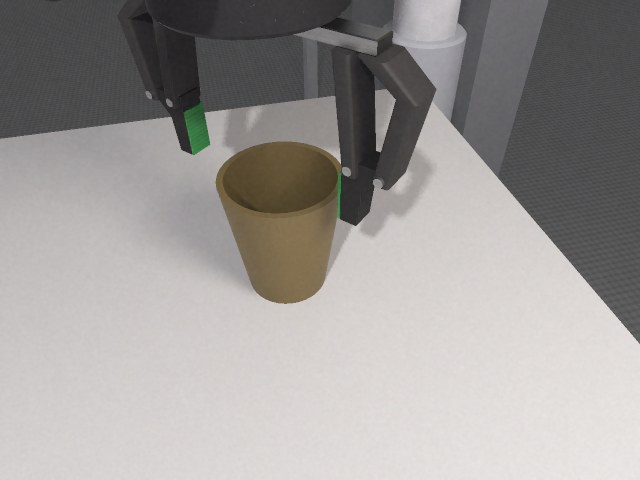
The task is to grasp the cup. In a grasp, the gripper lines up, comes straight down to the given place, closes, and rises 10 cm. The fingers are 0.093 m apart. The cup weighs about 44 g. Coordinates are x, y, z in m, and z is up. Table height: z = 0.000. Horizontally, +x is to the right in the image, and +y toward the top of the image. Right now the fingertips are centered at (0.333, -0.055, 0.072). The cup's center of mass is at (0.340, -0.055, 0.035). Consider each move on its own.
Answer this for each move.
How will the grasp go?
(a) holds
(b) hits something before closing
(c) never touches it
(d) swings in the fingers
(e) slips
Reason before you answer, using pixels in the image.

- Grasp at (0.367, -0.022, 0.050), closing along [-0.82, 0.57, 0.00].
Open fingertips: (270, 150) and (403, 203)
Their height above the table: 0.050 m
Way in: clear.
Between the pads: nothing. They close 0.004 m to the side of it.
Answer: c

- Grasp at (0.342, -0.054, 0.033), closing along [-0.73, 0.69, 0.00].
Open fingertips: (235, 198) and (351, 273)
Their height above the table: 0.033 m
Way in: clear.
The fingers overlap it by 0.040 m from their tips.
Width at the pads: 0.063 m
Once gripped, the pads press on it head-on.
Weight: about 44 g
Center of mass: (284, 232), 0.002 m horizontally from the middle of where it's gripped
The pads can hold that.
Answer: a

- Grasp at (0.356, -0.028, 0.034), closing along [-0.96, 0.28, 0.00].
Open fingertips: (242, 191) and (391, 217)
Their height above the table: 0.034 m
Way in: clear.
The fingers overlap it by 0.040 m from their tips.
They meet a corner or a slope.
That's too steep for friction to hold.
Answer: e

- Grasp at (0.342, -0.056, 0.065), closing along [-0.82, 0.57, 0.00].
Open fingertips: (220, 162) and (363, 224)
Their height above the table: 0.065 m
Way in: clear.
The fingers overlap it by 0.008 m from their tips.
Width at the pads: 0.064 m
Once gripped, the pads press on it head-on.
Weight: about 44 g
Center of mass: (284, 232), 0.002 m horizontally from the middle of where it's gripped
The pads can hold that.
Answer: a

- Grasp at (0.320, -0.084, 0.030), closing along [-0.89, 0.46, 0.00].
Open fingertips: (175, 248) and (323, 307)
Their height above the table: 0.030 m
Way in: clear.
The fingers overlap it by 0.044 m from their tips.
They meet a corner or a slope.
That's too steep for friction to hold.
Answer: e

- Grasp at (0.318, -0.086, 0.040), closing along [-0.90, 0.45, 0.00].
Open fingertips: (166, 238) and (319, 296)
Their height above the table: 0.040 m
Way in: clear.
The fingers overlap it by 0.033 m from their tips.
They meet a corner or a slope.
That's too steep for friction to hold.
Answer: e
